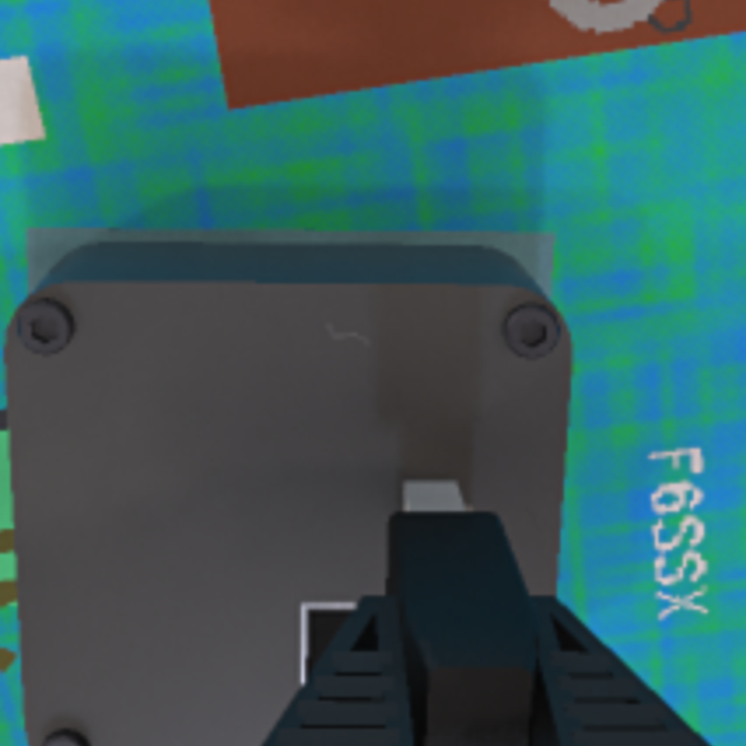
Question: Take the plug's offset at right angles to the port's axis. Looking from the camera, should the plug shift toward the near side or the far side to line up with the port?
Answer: Far side
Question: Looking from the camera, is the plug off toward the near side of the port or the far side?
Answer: Near side
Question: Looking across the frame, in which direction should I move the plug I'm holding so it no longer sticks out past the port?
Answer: To the left.
